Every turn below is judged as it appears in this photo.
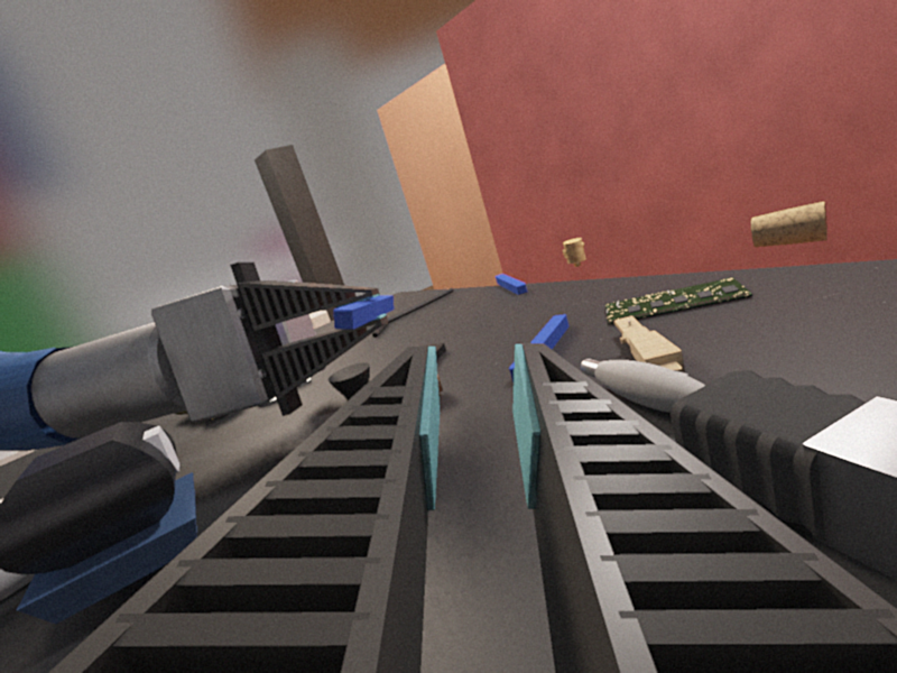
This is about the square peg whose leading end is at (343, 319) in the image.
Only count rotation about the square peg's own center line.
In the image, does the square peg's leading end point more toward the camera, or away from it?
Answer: toward
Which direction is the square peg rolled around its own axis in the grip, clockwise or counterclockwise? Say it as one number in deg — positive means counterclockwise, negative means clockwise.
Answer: -15
